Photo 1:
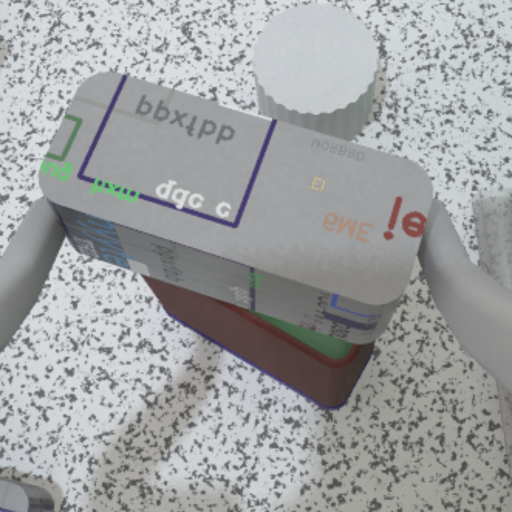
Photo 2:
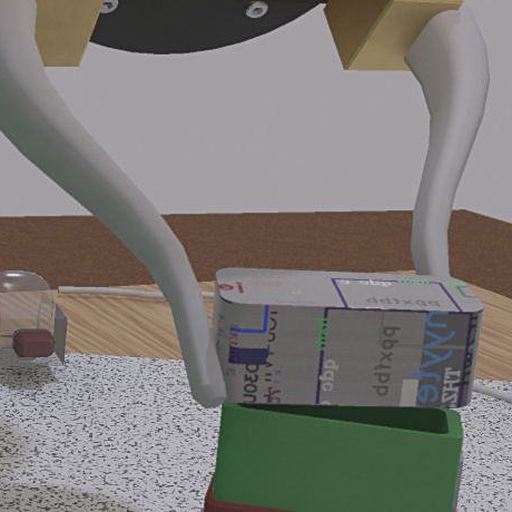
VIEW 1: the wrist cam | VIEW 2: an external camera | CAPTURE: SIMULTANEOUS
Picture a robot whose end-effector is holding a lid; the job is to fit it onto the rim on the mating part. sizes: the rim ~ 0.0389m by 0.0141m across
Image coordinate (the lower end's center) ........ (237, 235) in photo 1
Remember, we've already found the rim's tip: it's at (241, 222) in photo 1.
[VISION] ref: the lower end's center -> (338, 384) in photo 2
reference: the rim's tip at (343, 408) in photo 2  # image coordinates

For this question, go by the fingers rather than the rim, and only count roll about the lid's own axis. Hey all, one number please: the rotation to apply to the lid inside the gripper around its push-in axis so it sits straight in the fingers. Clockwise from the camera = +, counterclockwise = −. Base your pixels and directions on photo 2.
-19°
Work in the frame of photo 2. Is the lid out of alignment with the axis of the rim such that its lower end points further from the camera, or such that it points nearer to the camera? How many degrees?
5° further
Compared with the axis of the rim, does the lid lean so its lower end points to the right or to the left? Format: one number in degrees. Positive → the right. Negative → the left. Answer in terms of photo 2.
+1
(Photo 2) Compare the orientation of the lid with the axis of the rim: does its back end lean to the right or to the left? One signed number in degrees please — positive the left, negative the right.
+1
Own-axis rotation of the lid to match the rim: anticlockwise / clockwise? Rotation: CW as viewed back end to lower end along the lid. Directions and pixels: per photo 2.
Clockwise
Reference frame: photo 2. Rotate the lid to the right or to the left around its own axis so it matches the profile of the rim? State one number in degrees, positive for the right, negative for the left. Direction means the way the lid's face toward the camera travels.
-12
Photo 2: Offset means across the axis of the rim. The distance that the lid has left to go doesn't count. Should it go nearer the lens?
Yes
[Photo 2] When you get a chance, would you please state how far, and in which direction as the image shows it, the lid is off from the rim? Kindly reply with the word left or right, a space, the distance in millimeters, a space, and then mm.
left 1.3 mm
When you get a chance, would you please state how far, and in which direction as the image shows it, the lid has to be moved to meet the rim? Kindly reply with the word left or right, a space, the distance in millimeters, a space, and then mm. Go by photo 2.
right 1.3 mm
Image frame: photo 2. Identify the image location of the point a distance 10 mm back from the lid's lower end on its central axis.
(344, 327)
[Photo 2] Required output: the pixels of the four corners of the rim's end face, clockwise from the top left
(231, 379), (459, 409), (464, 439), (220, 406)
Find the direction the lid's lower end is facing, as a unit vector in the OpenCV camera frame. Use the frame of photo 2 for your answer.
[-0.08, 0.96, 0.26]
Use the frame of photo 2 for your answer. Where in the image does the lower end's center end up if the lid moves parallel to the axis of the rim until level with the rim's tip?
(335, 402)
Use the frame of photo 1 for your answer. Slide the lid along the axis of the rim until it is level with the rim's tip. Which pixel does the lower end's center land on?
(239, 242)
